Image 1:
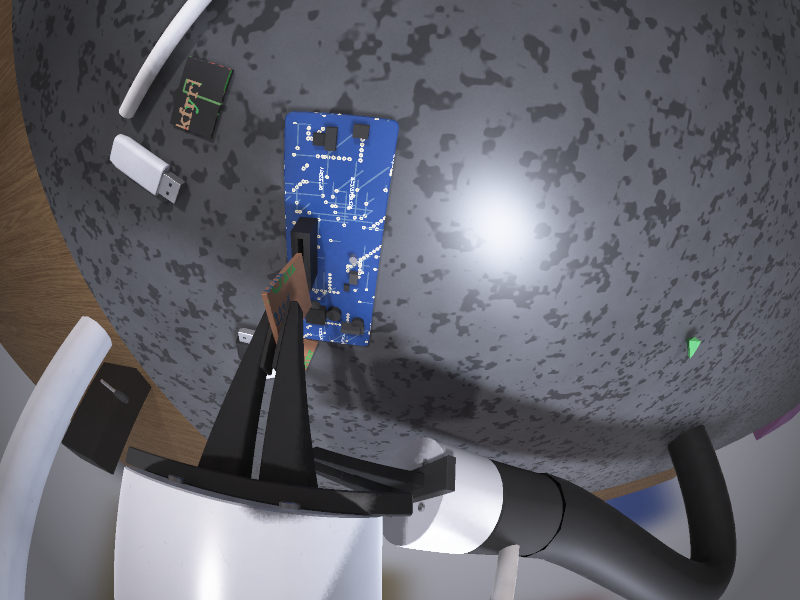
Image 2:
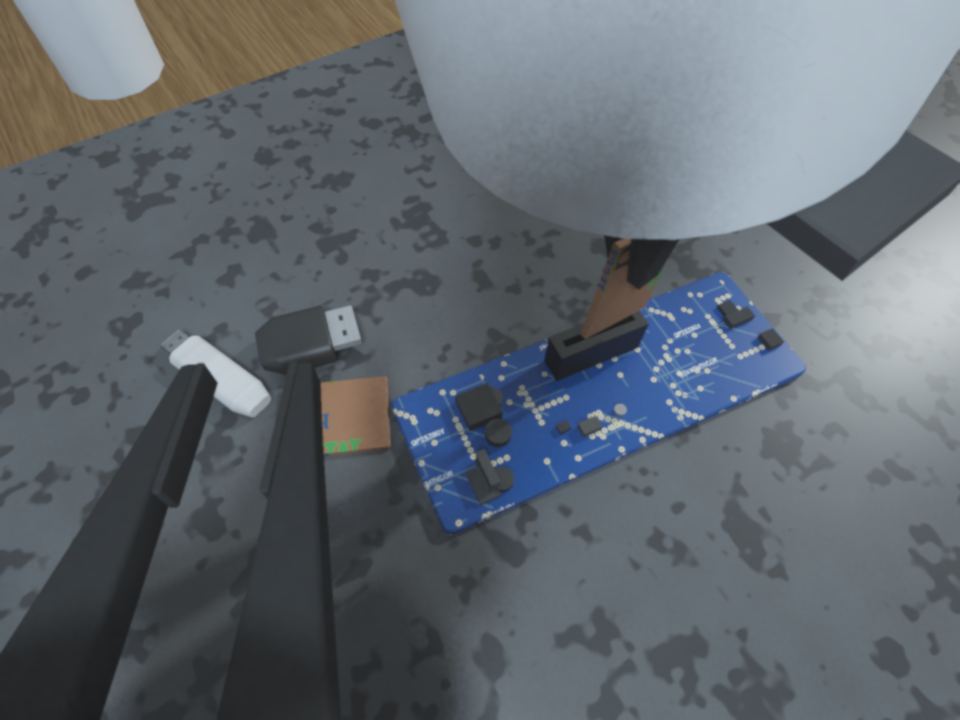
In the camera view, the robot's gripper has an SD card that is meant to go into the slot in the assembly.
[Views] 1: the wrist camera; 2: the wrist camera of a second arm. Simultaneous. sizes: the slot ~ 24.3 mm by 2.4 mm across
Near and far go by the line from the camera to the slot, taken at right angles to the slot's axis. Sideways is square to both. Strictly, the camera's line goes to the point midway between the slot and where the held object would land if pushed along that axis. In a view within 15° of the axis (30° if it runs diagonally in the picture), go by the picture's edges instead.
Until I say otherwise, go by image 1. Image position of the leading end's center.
(304, 279)
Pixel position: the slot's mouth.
(301, 262)
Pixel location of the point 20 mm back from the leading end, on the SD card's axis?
(286, 306)
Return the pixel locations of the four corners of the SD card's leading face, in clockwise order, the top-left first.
(296, 252), (301, 252), (311, 305), (307, 305)
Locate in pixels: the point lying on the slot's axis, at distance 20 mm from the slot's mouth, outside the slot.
(287, 292)
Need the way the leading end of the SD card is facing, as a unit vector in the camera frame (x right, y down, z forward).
[0.07, -0.52, 0.85]
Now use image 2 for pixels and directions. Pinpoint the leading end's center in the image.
(613, 320)
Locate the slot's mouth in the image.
(599, 330)
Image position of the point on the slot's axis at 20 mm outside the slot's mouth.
(613, 288)
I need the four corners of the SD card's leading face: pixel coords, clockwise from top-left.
(580, 334), (639, 303), (645, 307), (585, 339)
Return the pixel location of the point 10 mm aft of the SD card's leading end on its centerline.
(624, 295)
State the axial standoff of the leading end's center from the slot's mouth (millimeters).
10.9
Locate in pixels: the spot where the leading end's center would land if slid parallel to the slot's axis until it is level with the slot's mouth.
(605, 341)
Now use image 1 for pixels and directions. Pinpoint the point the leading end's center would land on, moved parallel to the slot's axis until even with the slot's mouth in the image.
(310, 264)
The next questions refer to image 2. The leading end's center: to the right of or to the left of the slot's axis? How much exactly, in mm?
2.9 mm right
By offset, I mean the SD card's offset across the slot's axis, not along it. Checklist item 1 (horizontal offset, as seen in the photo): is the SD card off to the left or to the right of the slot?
Right
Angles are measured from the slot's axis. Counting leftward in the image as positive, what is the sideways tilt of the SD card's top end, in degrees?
-2°
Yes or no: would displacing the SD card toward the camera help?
No
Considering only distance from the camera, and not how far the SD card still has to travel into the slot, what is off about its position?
It is too close to the camera
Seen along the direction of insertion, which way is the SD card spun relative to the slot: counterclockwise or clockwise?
It's spun counterclockwise.
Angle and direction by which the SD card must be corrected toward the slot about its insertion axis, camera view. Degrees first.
11° clockwise
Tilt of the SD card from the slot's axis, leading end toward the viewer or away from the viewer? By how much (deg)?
10° toward
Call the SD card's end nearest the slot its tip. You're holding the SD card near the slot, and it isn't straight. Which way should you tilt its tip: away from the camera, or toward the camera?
away
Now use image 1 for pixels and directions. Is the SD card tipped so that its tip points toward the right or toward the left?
Its tip points toward the right.
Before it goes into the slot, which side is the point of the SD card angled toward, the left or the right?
It's angled toward the right.
